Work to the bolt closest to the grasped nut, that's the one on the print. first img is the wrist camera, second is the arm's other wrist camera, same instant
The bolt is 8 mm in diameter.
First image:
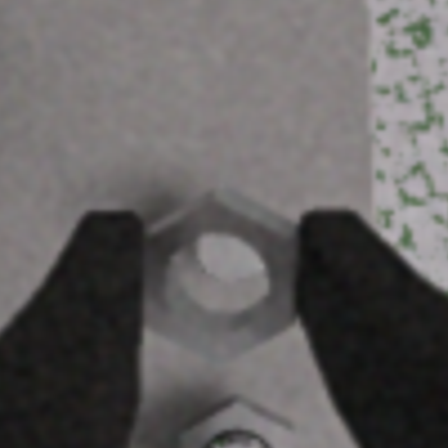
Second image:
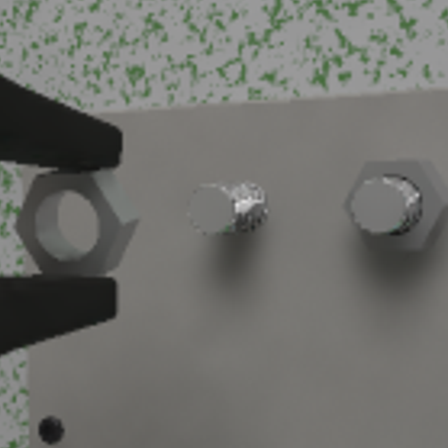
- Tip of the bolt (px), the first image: [231, 248]
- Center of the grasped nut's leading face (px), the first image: [225, 265]
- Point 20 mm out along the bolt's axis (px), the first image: [229, 265]
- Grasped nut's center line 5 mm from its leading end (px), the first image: [219, 279]
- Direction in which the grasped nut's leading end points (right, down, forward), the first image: [0.16, -0.02, 0.99]
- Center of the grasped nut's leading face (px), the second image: [88, 218]
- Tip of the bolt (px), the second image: [210, 209]
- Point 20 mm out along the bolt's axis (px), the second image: [146, 213]
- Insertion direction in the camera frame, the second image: [0.55, -0.02, 0.83]
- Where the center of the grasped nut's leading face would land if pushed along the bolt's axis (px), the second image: [203, 209]
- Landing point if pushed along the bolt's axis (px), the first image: [230, 237]
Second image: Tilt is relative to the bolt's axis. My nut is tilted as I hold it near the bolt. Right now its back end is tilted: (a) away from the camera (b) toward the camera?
b
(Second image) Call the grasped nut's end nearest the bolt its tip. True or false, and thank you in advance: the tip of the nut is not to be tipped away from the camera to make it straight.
True
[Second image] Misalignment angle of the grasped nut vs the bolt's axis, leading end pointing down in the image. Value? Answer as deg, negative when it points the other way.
-6.1
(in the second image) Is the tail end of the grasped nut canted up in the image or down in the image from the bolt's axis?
Down
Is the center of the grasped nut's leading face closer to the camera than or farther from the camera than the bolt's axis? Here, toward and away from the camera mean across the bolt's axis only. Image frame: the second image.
Farther
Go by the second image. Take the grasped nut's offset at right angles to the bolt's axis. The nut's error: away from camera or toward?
Away from the camera.
